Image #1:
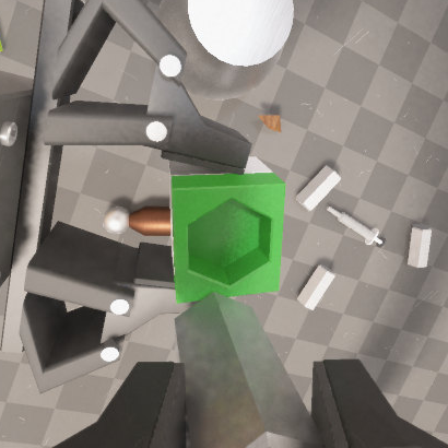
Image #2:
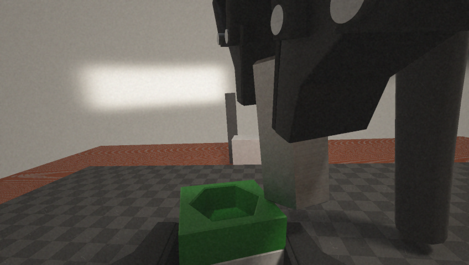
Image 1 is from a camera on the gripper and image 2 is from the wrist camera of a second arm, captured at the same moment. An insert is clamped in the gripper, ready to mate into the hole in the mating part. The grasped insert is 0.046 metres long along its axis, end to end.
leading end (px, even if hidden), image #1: (213, 330)
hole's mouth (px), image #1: (230, 244)
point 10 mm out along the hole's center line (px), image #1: (239, 265)
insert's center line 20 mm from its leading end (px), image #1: (230, 383)
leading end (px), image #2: (294, 193)
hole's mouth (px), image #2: (226, 199)
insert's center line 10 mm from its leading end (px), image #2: (293, 166)
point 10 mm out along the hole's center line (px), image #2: (226, 171)
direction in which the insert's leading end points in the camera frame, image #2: [0.11, 0.98, 0.16]
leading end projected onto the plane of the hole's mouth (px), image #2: (294, 197)
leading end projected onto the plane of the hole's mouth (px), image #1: (212, 327)
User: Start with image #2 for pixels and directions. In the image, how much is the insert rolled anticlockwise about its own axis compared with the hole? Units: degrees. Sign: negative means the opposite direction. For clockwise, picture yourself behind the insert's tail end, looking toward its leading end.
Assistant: 0
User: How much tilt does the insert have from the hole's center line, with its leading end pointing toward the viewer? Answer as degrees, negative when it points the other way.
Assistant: -1
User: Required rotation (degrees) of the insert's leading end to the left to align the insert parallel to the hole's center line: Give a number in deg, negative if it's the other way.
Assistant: 7
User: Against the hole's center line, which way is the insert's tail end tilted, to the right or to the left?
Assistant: left
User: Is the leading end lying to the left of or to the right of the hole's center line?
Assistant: right
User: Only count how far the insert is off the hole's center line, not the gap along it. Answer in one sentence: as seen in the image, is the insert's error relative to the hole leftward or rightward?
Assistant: Its error is rightward.
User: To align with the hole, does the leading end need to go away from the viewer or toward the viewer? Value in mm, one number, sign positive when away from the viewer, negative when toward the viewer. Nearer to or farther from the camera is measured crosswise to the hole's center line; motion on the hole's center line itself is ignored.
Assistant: -6
